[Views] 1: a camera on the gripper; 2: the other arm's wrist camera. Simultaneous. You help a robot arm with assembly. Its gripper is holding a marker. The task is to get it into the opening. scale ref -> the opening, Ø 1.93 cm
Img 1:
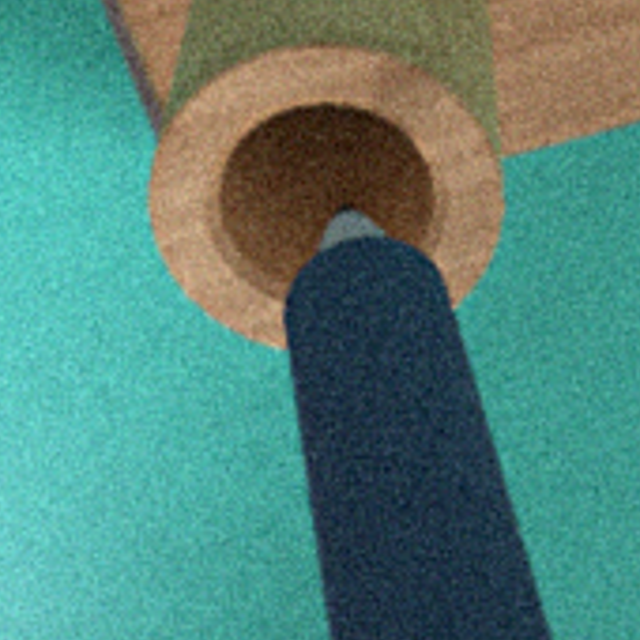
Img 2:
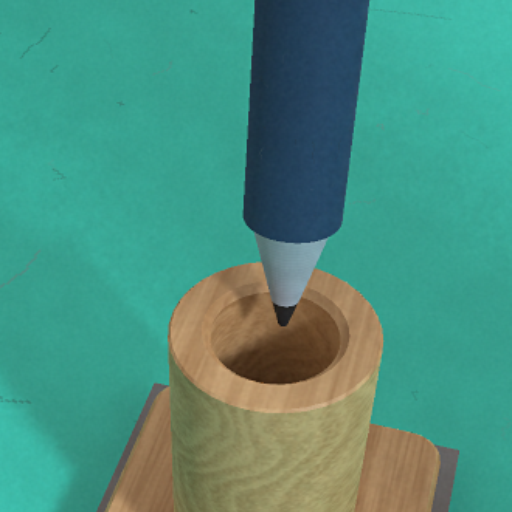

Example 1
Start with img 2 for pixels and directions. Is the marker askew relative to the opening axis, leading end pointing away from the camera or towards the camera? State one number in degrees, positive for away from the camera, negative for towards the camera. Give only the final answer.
-8
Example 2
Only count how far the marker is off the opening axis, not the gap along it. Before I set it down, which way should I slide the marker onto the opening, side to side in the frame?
Left
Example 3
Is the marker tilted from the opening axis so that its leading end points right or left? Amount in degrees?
1° left
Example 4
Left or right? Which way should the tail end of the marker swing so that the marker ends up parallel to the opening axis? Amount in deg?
1° left
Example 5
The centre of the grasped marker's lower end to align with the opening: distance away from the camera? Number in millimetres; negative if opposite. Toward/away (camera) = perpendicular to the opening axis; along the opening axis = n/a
-1.3
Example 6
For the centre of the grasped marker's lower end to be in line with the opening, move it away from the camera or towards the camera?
Towards
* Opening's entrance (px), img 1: (326, 205)
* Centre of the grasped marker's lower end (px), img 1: (344, 209)
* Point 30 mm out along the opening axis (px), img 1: (310, 407)
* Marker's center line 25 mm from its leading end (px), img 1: (376, 355)
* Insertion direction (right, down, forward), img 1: [-0.02, -0.35, 0.94]
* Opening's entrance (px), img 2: (275, 330)
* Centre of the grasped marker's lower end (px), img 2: (282, 323)
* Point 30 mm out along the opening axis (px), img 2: (287, 161)
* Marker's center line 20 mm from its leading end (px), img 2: (293, 204)
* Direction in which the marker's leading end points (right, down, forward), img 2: [-0.02, 0.77, 0.64]
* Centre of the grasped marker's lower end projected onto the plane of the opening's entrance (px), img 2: (282, 325)
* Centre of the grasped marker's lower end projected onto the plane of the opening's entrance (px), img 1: (344, 208)
